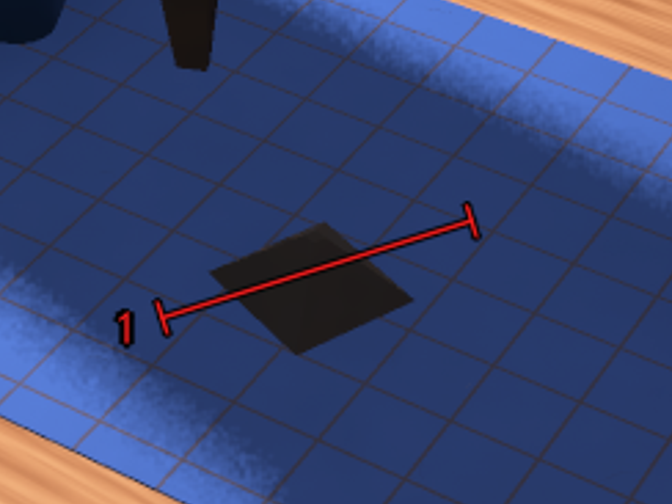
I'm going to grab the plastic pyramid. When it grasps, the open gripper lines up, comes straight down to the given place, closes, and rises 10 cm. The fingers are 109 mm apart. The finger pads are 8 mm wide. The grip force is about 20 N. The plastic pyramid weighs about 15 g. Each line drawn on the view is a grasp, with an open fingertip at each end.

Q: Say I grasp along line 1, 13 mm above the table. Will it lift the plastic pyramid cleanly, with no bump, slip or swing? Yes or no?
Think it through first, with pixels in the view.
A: Open fingertips: [162, 317] and [471, 220]
Way in: clear.
The fingers overlap it by 8 mm from their tips.
They meet a corner or a slope.
That's too steep for friction to hold.
Answer: No
